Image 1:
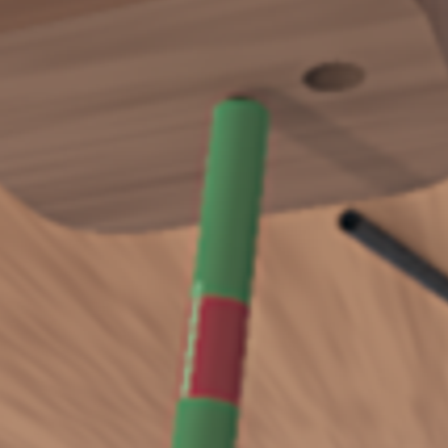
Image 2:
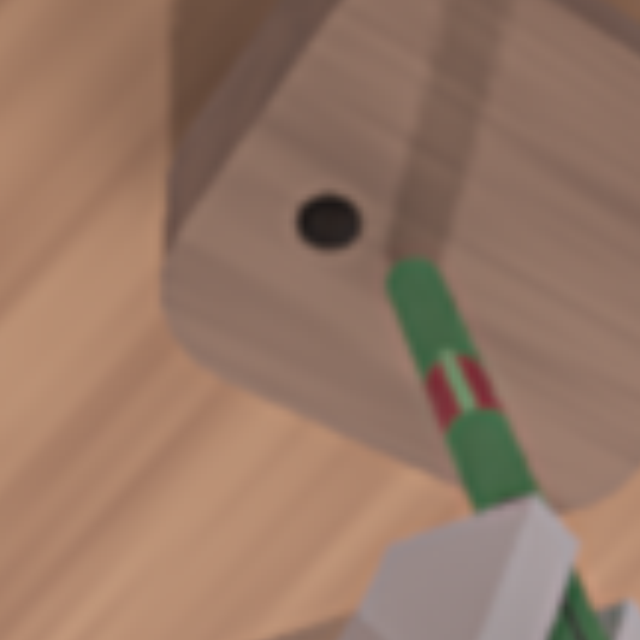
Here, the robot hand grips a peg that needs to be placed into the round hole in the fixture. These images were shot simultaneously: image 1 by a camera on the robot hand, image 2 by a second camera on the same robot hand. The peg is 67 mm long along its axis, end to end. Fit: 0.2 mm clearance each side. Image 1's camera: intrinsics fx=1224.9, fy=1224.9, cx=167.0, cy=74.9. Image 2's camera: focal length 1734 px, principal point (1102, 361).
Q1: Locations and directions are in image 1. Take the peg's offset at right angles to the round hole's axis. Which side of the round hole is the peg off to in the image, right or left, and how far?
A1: Left, 8.2 mm

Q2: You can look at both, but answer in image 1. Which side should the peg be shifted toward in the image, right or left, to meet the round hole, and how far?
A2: Right, 8.2 mm

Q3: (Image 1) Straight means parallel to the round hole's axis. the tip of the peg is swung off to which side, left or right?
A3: right

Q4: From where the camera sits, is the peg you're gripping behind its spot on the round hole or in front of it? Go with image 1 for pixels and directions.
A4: Behind

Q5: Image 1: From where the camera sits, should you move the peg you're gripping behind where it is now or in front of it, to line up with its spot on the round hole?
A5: In front

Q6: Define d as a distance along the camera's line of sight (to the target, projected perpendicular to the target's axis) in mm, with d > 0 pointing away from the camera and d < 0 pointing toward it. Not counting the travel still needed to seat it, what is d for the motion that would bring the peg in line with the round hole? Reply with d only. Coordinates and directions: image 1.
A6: -1.7
